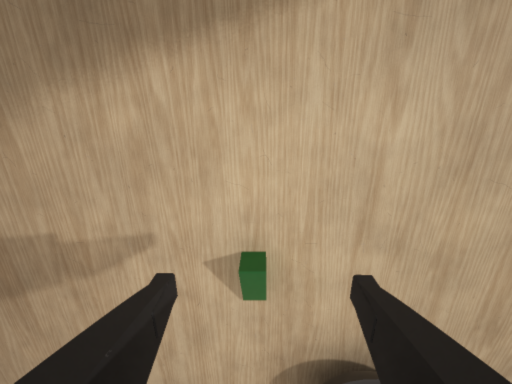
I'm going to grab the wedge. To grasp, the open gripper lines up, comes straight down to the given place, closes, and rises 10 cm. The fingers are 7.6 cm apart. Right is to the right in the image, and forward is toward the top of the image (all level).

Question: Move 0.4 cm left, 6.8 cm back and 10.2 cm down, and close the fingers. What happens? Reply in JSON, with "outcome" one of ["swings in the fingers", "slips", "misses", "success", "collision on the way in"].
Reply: {"outcome": "success"}

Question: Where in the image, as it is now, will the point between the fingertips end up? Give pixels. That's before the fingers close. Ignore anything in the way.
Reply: (257, 268)

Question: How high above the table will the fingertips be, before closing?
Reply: 0.9 cm

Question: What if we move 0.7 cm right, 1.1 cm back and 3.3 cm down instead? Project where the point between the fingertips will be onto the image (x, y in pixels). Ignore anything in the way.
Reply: (274, 261)

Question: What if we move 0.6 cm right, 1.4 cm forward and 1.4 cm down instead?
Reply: (275, 240)

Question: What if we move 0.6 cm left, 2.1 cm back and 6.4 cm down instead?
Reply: (254, 246)

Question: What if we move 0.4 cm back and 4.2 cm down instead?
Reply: (263, 242)
